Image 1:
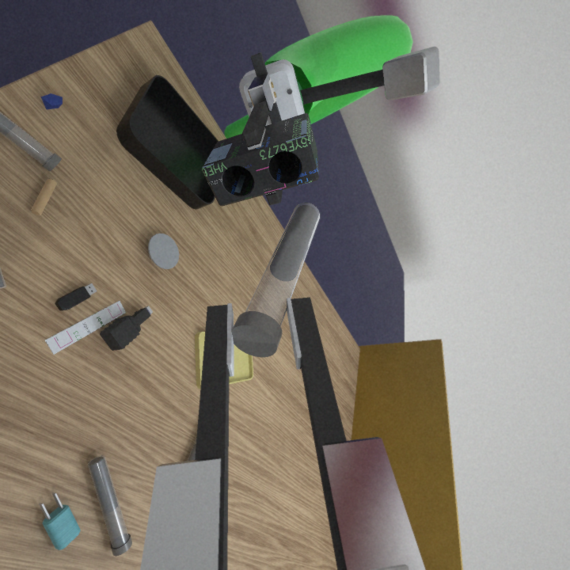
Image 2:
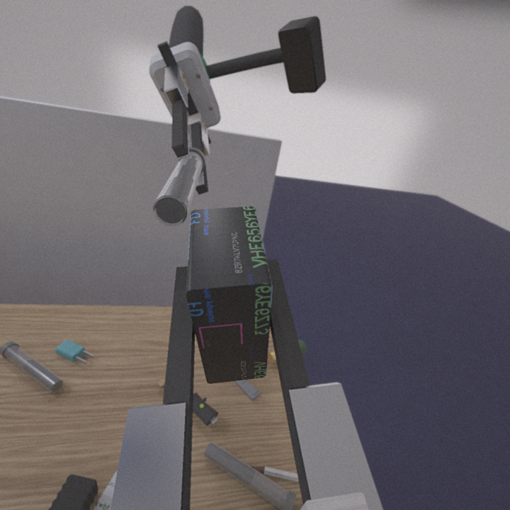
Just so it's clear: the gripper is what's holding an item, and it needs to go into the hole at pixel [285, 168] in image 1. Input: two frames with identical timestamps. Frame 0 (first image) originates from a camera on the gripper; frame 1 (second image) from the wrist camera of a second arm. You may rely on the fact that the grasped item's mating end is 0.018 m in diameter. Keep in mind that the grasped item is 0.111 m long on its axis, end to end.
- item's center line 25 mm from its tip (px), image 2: (177, 195)
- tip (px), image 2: (169, 211)

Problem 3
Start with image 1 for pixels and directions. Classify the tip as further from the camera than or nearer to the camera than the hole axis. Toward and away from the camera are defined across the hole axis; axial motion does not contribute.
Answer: further

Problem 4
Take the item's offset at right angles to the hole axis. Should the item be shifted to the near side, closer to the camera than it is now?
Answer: Yes

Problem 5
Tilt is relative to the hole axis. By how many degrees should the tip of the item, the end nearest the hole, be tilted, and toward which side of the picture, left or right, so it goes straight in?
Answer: 12° to the left

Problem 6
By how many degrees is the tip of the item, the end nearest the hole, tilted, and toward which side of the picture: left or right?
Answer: 12° to the right

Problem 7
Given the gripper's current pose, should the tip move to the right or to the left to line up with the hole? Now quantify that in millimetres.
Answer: 16 mm left

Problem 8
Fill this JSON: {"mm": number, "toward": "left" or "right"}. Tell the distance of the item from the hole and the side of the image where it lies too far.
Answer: {"mm": 16, "toward": "right"}
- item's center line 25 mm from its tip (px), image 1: (298, 234)
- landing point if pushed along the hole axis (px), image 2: (167, 230)
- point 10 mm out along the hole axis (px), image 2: (224, 226)
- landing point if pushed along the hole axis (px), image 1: (307, 202)
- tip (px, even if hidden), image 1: (307, 213)

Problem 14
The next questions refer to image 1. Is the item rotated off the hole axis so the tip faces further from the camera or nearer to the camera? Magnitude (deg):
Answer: 1 degree nearer

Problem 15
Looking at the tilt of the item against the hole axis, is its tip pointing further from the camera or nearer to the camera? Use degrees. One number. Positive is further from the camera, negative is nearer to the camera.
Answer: -1
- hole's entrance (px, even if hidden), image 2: (225, 237)
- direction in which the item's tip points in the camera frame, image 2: [0.07, 0.52, -0.85]
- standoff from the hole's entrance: 16 mm

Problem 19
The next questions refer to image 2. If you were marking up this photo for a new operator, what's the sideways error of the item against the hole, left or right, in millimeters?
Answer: Left, 29 mm

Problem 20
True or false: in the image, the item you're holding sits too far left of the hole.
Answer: True
